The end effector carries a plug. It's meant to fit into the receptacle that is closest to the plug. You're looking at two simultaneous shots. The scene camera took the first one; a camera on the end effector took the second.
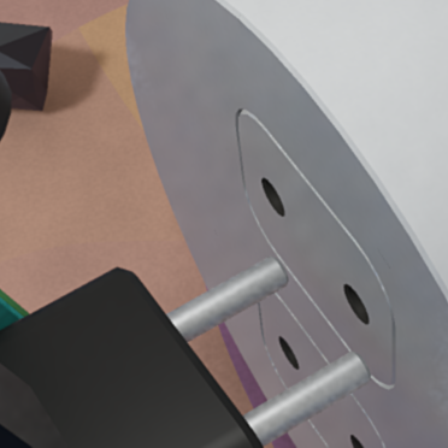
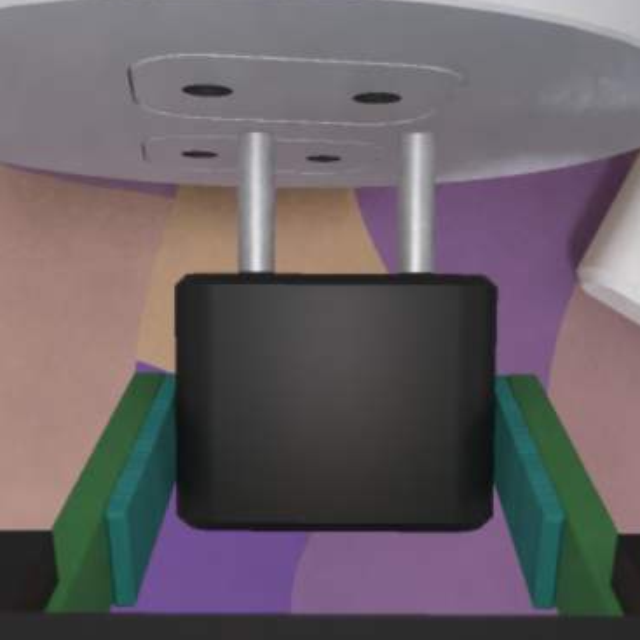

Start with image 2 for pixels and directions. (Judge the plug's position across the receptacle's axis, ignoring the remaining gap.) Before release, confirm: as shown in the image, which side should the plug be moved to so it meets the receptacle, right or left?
Left
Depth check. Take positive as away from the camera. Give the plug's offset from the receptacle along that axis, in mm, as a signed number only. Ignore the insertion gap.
+5.9
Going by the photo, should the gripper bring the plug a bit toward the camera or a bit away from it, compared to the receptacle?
A bit toward the camera, 5.9 mm.
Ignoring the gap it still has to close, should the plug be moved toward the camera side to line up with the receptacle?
Yes
